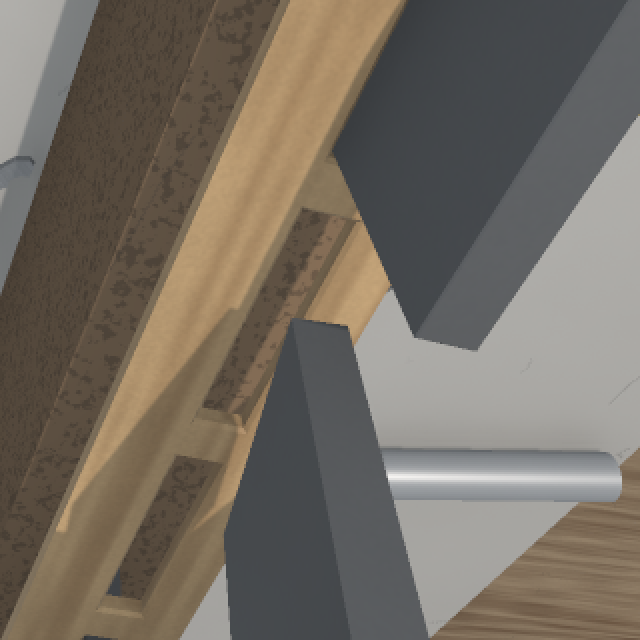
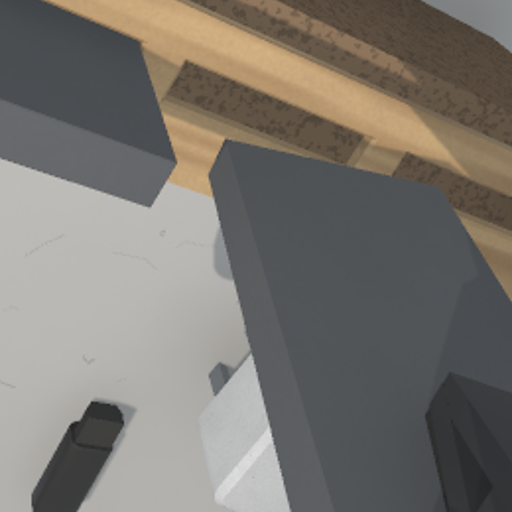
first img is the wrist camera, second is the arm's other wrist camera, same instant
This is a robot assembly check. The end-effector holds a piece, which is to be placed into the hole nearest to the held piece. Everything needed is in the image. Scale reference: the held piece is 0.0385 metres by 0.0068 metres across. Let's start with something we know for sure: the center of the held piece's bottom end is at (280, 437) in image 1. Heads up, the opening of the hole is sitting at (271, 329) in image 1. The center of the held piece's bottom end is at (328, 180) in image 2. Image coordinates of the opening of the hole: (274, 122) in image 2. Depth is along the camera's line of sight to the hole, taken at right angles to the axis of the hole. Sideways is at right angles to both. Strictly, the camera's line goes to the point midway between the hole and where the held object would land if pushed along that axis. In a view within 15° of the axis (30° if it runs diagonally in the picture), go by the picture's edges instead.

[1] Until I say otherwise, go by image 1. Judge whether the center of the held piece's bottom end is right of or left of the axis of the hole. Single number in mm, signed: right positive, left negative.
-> -2.3
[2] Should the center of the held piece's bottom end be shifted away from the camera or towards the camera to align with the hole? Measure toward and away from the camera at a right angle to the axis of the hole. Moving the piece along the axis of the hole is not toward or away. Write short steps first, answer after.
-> Image 1: leading end at (280, 437), hole at (271, 329)
Image 2: leading end at (328, 180), hole at (274, 122)
Let g be the gap along the axis, d the offset away from image 1's camera, and s the offset to the right in image 1
s ≈ -2.3 mm
In image 1 it looks 13.3 mm out along the axis: 0.69 g + 0.73 d + 0.01 s = 13.3
In image 2 it looks 3.0 mm across the axis (right is positive): 0.91 d + 0.4 s = 3.0
Solving: g = 14.8 mm, d = 4.3 mm
=> Towards
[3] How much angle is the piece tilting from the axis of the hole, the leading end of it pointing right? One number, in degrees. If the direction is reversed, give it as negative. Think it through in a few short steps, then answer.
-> Leading end at (280, 437)
20 mm back along its center line: (300, 572)
If it were straight, that would be at (314, 577)
The difference has a component of 12.4 px left
At about 9.14 px/mm, that's 12.4 / 9.14 = 1.4 mm
Its rear end leans asin(1.4 / 20) = 4° that way, so its leading end points right
=> 4
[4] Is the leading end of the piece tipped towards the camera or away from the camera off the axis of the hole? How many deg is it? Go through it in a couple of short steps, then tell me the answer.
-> If it were straight, the piece would be seen about 49° from end-on
It's seen about 46° from end-on
Its rear end leans 49 - 46 = 3° towards the camera, so its leading end points away from the camera
=> 3° away
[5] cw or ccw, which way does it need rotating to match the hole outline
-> cw
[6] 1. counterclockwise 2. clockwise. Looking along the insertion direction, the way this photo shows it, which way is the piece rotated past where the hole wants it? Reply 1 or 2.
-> 1
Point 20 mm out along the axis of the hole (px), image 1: (301, 442)
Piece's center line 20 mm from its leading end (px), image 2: (372, 278)
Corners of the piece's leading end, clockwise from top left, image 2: (224, 137), (439, 186), (420, 218), (207, 174)
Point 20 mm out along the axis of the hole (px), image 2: (313, 193)
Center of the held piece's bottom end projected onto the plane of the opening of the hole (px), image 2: (298, 129)
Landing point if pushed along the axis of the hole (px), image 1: (260, 354)
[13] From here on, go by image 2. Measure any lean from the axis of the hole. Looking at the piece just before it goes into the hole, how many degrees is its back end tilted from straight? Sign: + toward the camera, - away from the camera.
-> -2°
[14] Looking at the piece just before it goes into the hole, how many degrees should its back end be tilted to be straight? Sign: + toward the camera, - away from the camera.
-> +2°
